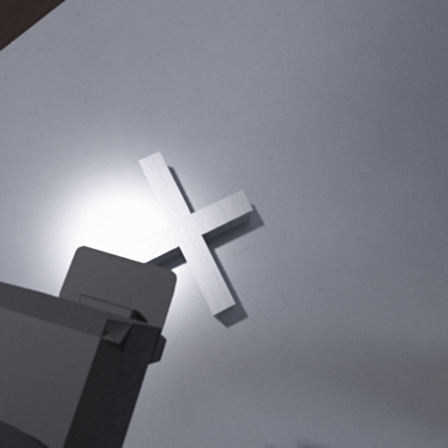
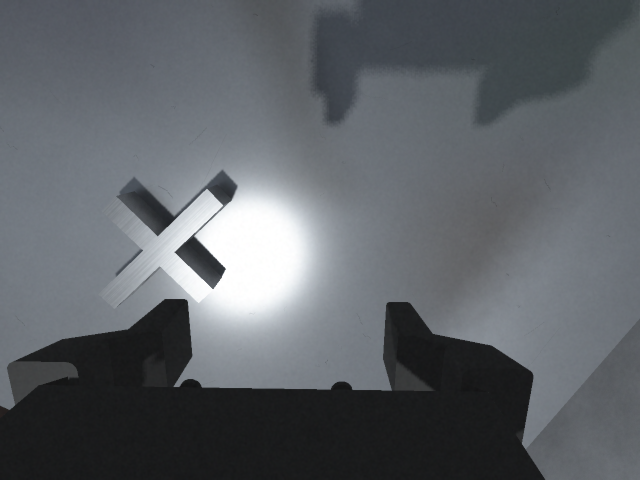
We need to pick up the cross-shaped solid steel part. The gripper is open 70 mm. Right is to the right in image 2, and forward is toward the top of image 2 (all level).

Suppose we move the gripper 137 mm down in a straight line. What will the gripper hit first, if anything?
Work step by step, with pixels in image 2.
Path of the gripper's tip: (287, 330) to (305, 237)
Height above the table: 184 mm to 47 mm
Nothing is in the way.
Answer: Nothing
